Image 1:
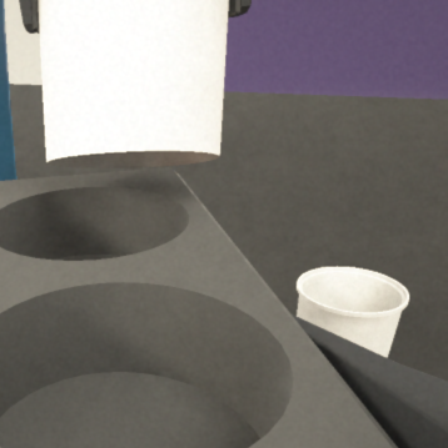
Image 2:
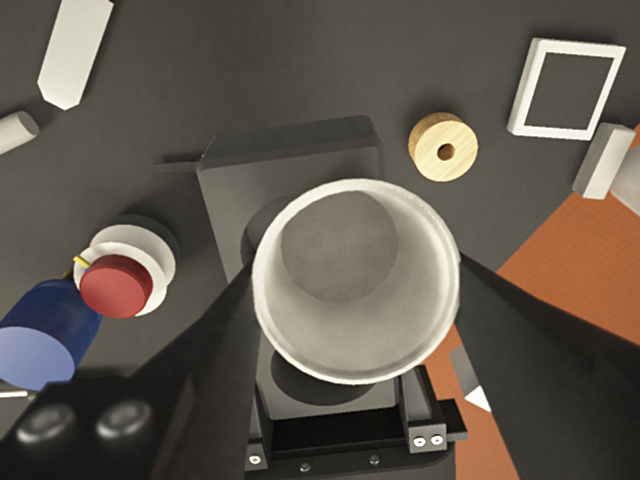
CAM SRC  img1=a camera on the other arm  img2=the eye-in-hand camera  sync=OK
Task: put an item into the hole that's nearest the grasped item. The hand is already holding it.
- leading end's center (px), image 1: [131, 160]
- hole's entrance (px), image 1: [85, 218]
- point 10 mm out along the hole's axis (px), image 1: [83, 179]
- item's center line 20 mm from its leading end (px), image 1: [131, 77]
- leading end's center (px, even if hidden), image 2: [339, 245]
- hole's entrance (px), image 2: [306, 253]
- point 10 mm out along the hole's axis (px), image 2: [306, 267]
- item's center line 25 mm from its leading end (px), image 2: [346, 260]
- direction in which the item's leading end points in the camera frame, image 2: [-0.04, -0.16, 0.99]
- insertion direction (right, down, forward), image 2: [-0.03, -0.50, 0.87]
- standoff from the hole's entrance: 11 mm
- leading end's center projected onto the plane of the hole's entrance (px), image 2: [337, 230]
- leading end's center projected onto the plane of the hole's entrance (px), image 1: [131, 203]
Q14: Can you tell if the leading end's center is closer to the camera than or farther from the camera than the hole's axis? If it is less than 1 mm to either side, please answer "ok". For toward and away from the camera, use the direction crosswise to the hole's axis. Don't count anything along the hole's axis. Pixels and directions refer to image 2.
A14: closer
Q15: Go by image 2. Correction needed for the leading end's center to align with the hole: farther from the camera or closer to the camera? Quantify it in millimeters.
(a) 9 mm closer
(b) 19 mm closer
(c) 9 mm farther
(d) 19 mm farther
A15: c
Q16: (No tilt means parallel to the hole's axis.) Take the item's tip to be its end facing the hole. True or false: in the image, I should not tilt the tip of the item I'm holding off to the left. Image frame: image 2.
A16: True
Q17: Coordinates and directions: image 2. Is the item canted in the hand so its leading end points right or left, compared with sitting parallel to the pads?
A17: left
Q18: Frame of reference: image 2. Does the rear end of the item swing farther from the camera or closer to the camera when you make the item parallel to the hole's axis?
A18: farther
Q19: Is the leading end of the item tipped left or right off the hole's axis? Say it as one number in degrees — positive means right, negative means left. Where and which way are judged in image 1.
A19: -1
